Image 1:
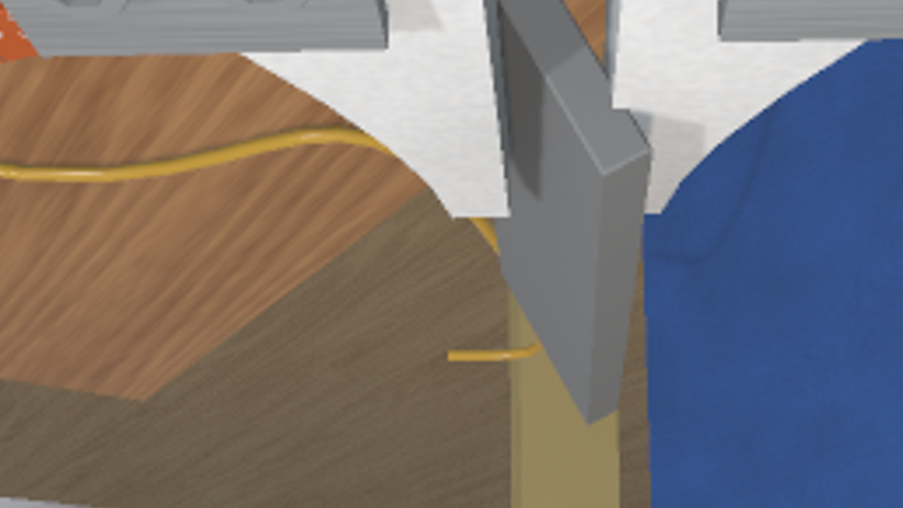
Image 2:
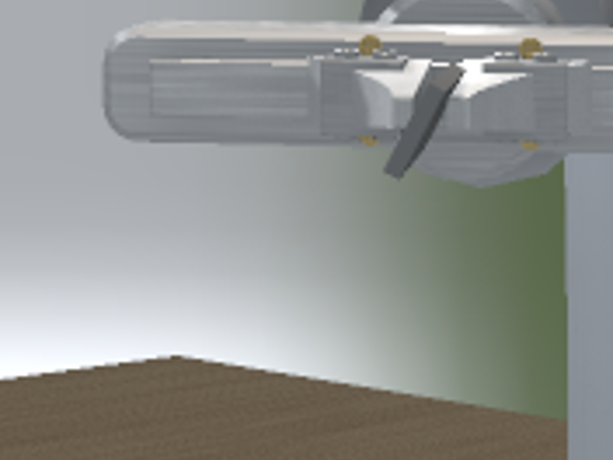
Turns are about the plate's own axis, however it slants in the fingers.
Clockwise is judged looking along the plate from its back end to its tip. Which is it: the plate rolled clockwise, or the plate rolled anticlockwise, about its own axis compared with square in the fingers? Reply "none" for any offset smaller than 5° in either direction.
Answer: anticlockwise

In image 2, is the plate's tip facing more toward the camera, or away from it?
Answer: toward

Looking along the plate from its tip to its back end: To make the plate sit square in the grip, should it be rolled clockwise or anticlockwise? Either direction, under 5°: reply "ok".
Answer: anticlockwise
